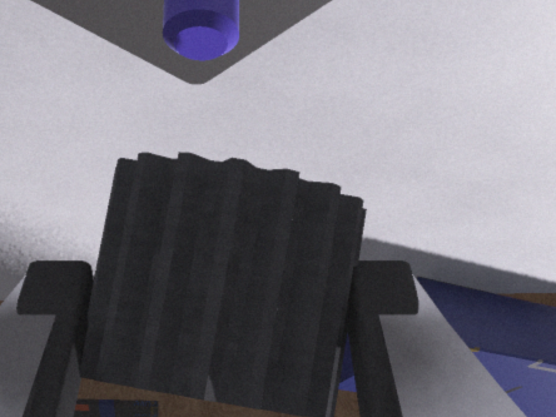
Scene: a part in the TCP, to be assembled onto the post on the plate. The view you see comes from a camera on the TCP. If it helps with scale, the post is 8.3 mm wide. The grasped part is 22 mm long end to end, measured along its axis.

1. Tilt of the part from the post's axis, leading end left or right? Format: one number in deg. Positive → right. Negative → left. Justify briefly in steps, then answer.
Leading end at [240, 189]
20 mm back along its center line: [207, 375]
If it were straight, that would be at [240, 368]
The difference has a component of 31.9 px left
At about 9.95 px/mm, that's 31.9 / 9.95 = 3.2 mm
Its tail end leans asin(3.2 / 20) = 9° that way, so its leading end points right
Answer: 9
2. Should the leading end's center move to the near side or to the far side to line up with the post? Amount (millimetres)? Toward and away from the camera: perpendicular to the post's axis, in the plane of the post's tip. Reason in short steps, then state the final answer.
Leading end at [240, 189], post at [200, 43]
Gap along the axis ≈ 14.6 mm
Pushed straight on, it lands at [240, 75]
Its miss has a component of 31.2 px to the far side
Scale that way ≈ 5.56 px/mm
Offset = 31.2 / 5.56 = 5.6 mm
Answer: Near side, 5.6 mm
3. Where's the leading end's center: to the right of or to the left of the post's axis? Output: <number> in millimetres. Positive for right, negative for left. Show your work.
Leading end at [240, 189], post at [200, 43]
Gap along the axis ≈ 14.6 mm
Pushed straight on, it lands at [240, 75]
Its miss has a component of 40.5 px right
Scale that way ≈ 9.09 px/mm
Offset = 40.5 / 9.09 = 4.5 mm
Answer: 4.5
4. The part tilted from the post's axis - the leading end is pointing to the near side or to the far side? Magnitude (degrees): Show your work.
If it were straight, the part would be seen about 61° from end-on
It's seen about 78° from end-on
Its tail end leans 78 - 61 = 17° to the far side, so its leading end points to the near side
Answer: Near side, 17 deg
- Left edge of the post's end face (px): [173, 43]
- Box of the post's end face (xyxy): [173, 26, 227, 60]
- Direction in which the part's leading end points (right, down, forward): [0.17, -0.98, 0.13]
